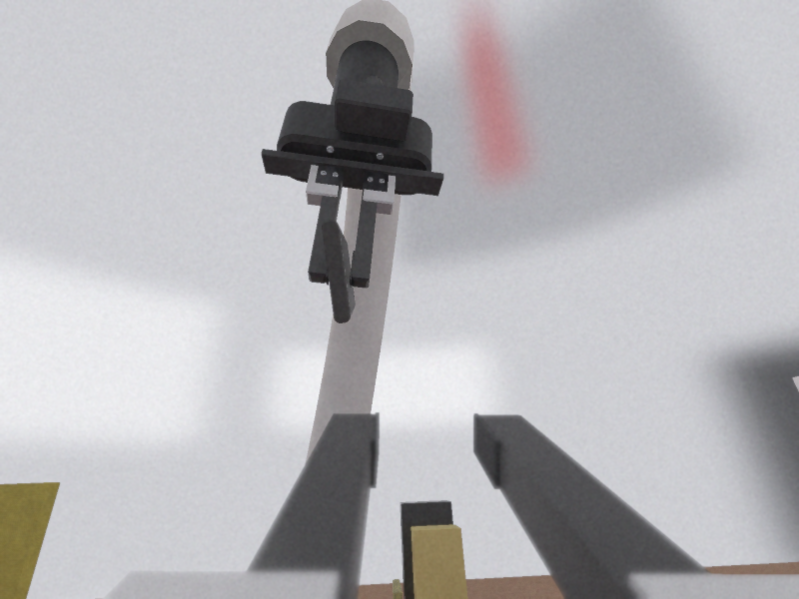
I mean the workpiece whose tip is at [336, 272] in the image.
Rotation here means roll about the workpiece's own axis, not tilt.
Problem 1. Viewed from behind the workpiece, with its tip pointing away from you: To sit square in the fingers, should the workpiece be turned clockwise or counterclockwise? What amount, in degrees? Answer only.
counterclockwise, 13 degrees
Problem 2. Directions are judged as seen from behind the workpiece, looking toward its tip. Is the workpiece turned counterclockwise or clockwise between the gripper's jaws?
clockwise
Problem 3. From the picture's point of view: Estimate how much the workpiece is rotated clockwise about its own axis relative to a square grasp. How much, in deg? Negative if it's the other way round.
-13
